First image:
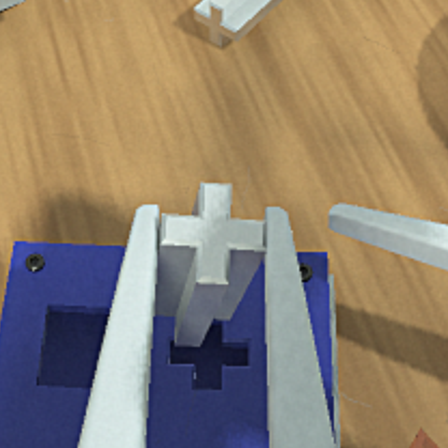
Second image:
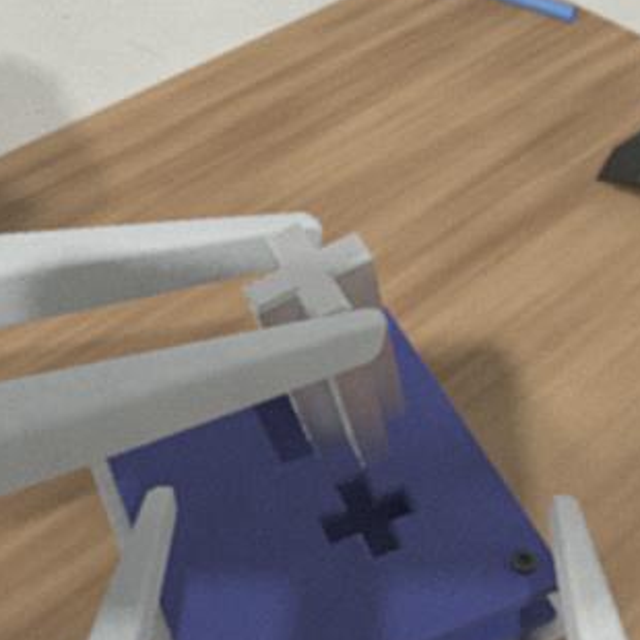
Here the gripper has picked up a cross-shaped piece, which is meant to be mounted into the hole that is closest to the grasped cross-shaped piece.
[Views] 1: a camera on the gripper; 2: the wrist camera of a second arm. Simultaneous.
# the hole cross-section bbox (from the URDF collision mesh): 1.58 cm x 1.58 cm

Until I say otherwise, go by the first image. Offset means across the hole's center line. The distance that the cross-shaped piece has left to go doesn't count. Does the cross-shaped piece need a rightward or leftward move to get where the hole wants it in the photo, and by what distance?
Rightward, 4 mm

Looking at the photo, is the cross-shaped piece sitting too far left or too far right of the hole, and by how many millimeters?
Too far left, 4 mm

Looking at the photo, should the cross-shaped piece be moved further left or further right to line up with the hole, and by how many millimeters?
Further right, 4 mm

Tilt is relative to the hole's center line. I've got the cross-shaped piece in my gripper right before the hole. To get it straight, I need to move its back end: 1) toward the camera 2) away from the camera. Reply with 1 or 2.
2

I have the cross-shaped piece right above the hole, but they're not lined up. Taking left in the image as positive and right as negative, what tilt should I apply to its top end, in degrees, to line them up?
6°

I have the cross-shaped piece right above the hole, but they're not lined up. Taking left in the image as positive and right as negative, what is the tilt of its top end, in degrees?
-6°
